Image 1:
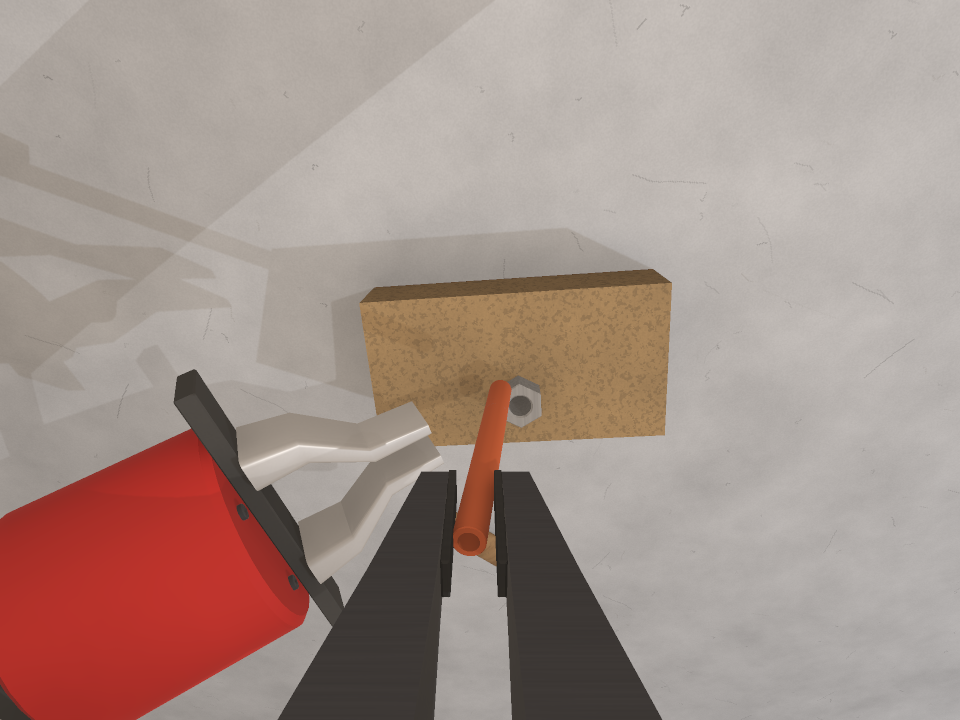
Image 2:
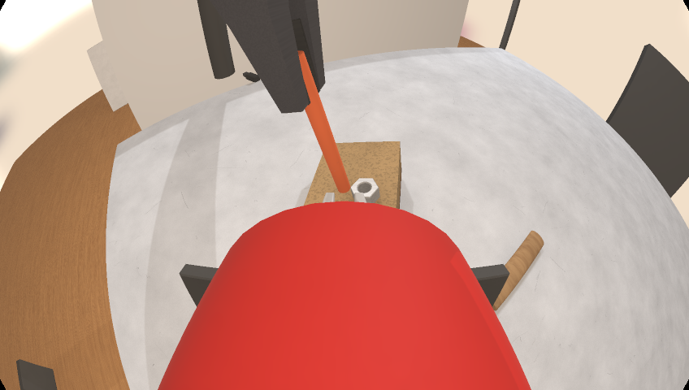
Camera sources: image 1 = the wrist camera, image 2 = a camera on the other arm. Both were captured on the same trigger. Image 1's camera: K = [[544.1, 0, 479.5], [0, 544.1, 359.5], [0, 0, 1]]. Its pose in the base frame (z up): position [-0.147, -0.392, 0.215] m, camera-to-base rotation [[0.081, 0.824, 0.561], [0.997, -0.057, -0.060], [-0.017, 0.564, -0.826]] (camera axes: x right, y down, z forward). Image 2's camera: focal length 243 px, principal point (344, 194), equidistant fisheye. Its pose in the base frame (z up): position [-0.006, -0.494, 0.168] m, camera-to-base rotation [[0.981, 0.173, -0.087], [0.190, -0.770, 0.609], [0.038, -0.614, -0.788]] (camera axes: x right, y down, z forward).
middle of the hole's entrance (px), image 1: (520, 406)
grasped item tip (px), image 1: (500, 389)
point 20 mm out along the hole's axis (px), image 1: (521, 430)
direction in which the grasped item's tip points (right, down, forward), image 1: [0.12, -0.34, 0.93]
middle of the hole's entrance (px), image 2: (364, 187)
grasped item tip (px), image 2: (344, 187)
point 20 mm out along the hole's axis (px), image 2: (359, 165)
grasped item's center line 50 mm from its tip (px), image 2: (320, 126)
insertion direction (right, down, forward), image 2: [0.20, 0.64, 0.74]
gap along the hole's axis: 7.4 mm
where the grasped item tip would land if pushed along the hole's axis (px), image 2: (346, 195)
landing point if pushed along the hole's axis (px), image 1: (500, 382)

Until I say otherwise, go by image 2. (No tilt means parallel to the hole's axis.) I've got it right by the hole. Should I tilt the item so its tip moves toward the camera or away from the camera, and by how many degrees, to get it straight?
Tip toward the camera, 4°

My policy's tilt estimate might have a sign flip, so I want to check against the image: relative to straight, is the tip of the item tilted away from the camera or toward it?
The tip is tilted away from the camera.

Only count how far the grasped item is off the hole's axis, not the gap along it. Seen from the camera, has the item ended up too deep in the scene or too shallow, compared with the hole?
Too shallow

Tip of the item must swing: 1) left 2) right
1

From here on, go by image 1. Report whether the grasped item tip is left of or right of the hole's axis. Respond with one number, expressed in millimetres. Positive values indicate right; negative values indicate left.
-7.4

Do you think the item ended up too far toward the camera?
Yes

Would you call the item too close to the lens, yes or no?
Yes
